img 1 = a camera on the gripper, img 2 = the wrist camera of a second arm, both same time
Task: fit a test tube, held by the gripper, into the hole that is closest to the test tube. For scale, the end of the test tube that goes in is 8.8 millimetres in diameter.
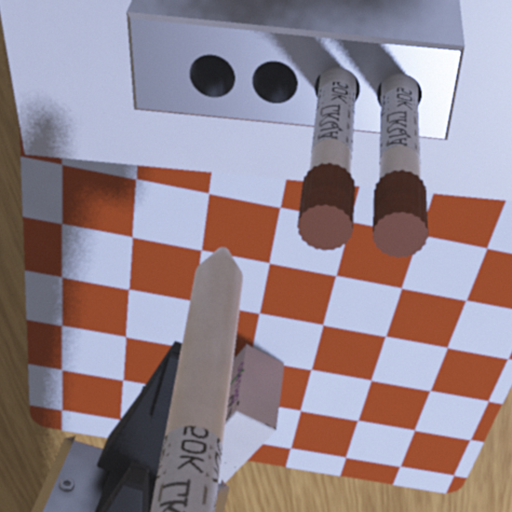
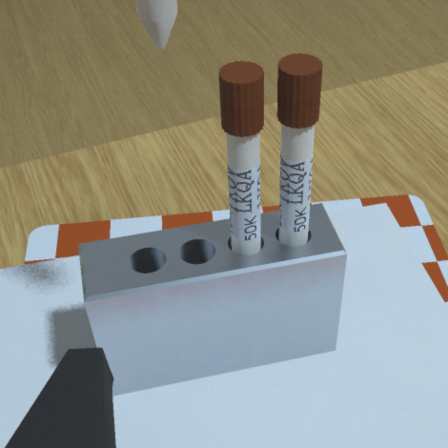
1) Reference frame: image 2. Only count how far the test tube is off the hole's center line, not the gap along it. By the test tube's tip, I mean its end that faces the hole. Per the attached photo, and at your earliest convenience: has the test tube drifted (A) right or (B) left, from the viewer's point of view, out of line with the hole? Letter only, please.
B
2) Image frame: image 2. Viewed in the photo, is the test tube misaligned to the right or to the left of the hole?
Left
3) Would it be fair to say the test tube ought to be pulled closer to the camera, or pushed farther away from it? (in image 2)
pushed
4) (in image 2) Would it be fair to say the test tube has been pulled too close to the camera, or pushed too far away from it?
pulled
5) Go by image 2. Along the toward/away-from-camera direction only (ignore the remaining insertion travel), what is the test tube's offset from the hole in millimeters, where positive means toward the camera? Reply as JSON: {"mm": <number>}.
{"mm": 1.3}
